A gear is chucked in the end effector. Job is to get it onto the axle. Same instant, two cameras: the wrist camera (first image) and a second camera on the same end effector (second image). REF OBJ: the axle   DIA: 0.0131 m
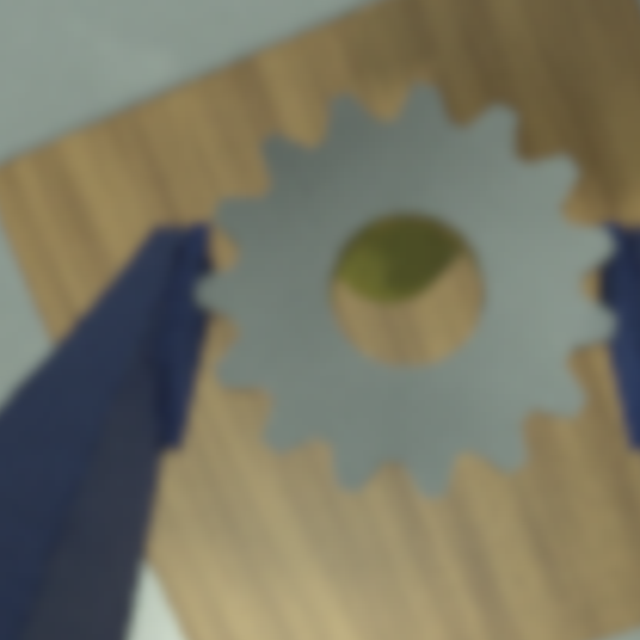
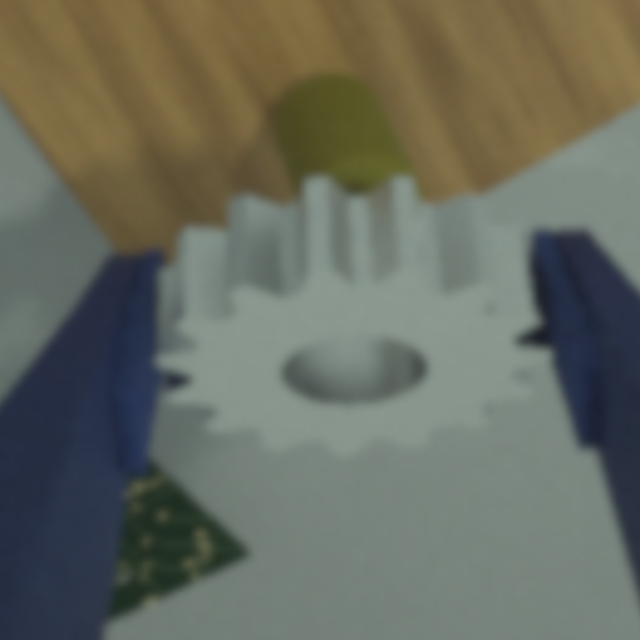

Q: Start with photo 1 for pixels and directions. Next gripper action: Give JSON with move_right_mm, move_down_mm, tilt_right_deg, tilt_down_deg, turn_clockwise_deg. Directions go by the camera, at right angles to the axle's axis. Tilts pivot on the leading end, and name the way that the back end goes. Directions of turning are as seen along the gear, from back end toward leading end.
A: {"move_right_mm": -5.4, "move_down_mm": -2.6, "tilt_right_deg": -11, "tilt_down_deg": 18, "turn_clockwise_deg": 0}
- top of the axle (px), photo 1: (382, 243)
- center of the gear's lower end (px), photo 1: (407, 300)
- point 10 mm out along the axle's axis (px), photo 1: (360, 262)
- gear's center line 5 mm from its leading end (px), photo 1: (407, 294)
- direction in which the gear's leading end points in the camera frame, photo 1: [0.00, 0.20, 0.98]
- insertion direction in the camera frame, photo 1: [0.20, -0.11, 0.97]
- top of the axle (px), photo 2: (368, 215)
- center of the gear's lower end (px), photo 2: (349, 285)
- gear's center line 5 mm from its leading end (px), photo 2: (351, 329)
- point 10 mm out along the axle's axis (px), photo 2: (393, 271)
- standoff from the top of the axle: 14.0 mm
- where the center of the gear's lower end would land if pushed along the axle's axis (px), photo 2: (317, 204)
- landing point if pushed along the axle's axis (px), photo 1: (435, 271)
